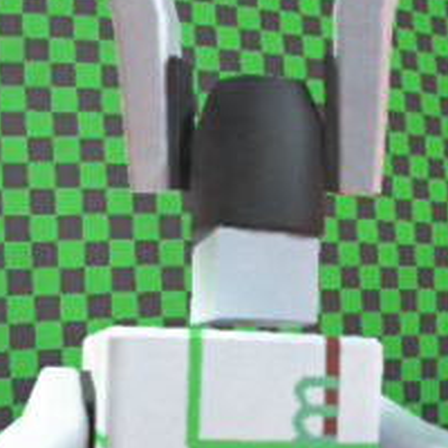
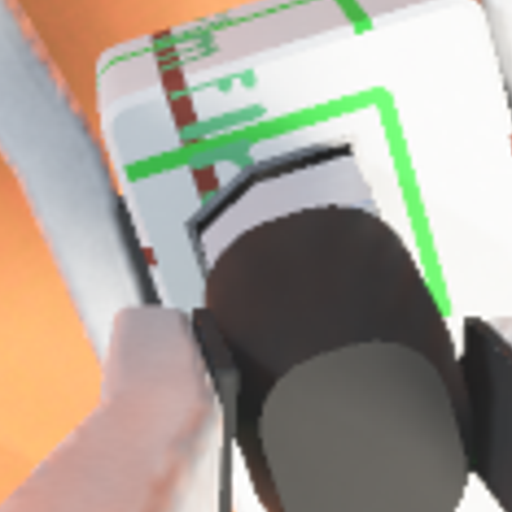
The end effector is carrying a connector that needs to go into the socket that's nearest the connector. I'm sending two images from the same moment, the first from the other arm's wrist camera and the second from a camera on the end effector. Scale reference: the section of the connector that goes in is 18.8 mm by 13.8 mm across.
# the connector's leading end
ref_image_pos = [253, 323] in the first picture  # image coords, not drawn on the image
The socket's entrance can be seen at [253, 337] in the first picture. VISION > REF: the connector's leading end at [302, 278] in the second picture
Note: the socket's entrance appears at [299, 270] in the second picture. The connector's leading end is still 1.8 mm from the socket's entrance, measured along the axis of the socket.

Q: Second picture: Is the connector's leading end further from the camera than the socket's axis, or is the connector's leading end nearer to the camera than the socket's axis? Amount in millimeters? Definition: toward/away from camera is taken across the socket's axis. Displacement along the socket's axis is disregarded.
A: 0 mm

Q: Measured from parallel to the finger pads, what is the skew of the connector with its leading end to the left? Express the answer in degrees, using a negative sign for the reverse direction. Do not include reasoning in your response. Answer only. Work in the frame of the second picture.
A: 0
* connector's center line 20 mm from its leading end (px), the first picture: [256, 177]
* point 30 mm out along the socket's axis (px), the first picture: [257, 118]
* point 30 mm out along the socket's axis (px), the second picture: [356, 426]
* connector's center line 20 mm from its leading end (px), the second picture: [338, 379]
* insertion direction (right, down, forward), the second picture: [-0.08, -0.45, 0.89]
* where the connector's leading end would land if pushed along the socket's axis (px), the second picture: [299, 271]
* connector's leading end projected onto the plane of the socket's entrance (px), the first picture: [253, 337]
